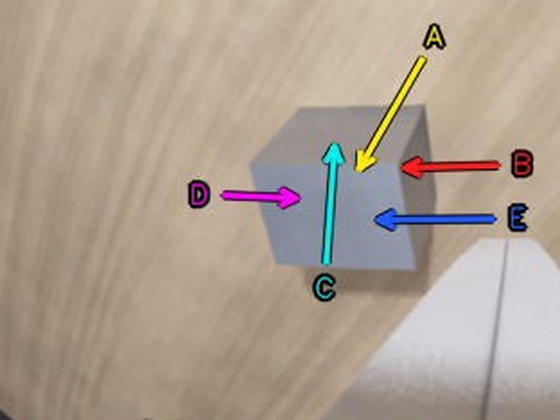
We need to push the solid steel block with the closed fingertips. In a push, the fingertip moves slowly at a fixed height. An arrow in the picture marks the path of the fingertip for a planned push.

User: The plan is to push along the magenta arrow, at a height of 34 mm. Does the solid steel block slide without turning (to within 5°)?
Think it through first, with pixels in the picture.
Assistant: The push goes from (224, 195) to (296, 198).
In the picture, it goes mostly right.
The center of mass is at (351, 183). Projected to the push's height, it's at (342, 198).
The push's line passes through the center of mass.
Pushing right, through the center of mass, slides it with almost no turn.
Answer: Yes
